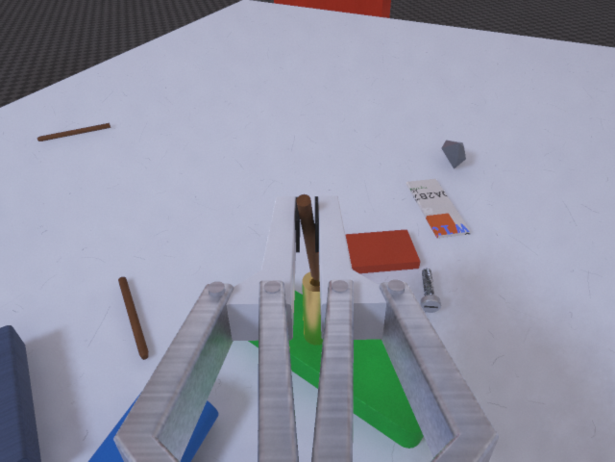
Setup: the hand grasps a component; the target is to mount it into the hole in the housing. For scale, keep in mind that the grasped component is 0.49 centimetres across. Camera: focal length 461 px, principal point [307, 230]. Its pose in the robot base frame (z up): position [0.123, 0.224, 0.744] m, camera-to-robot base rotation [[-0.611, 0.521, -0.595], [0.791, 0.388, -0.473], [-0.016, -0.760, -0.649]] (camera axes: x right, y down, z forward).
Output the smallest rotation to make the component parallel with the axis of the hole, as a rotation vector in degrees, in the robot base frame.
[9, -19, 0]
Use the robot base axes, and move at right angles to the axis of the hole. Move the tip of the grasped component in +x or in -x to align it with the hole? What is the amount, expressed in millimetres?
1 mm +x
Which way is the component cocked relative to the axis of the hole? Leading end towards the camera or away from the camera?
Away
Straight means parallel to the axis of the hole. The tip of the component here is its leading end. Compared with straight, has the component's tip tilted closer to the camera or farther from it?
Farther from the camera.
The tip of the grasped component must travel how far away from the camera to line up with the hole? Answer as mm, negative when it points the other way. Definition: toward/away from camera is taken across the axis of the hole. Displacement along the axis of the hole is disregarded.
-1
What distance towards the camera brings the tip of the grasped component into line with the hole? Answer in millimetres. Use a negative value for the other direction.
+1
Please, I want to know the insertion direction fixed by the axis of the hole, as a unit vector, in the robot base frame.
[0.00, 0.00, -1.00]
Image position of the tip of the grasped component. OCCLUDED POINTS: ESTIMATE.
[316, 276]
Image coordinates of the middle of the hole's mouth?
[316, 280]
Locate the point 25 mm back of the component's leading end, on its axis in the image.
[312, 251]
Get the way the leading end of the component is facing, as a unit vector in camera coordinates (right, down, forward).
[0.09, 0.49, 0.87]
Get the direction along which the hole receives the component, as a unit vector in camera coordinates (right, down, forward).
[0.02, 0.76, 0.65]
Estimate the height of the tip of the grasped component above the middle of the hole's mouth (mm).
2
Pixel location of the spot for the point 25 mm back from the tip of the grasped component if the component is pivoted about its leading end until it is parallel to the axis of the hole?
[316, 234]
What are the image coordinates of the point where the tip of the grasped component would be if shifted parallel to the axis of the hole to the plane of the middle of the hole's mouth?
[316, 279]
